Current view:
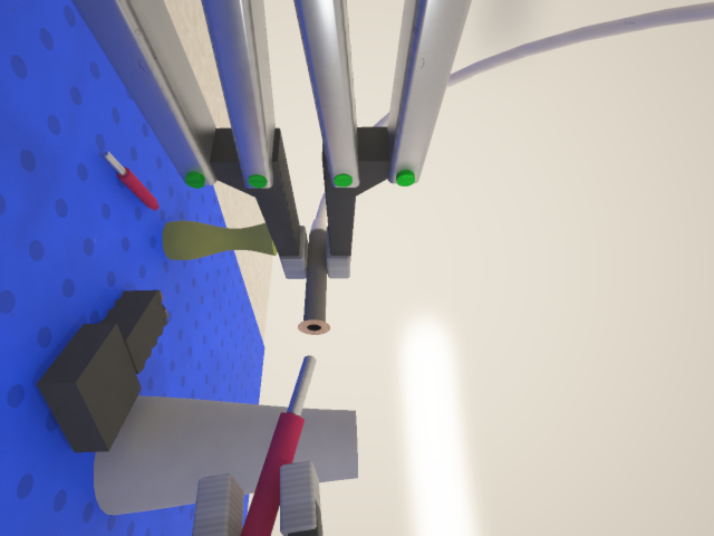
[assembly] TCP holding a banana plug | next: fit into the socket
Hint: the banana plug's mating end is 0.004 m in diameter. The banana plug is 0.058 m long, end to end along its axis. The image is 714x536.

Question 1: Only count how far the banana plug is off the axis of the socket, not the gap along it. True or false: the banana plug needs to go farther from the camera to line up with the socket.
True
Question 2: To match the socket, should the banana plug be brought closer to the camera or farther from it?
Farther
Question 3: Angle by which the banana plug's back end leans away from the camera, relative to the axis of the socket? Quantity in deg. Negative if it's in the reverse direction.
3.1
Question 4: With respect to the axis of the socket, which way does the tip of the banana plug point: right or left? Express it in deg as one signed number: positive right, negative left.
13.7
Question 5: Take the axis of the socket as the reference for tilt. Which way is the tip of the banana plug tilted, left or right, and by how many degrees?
Right, 13.7 degrees
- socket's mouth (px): (314, 327)
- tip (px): (311, 357)
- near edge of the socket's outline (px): (314, 324)
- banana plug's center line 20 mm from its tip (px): (290, 424)
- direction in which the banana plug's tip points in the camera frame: [0.23, -0.81, 0.54]
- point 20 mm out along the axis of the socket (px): (311, 387)
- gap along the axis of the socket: 12 mm
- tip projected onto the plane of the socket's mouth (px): (312, 322)
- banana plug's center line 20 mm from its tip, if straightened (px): (307, 425)
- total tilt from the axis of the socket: 14.0°
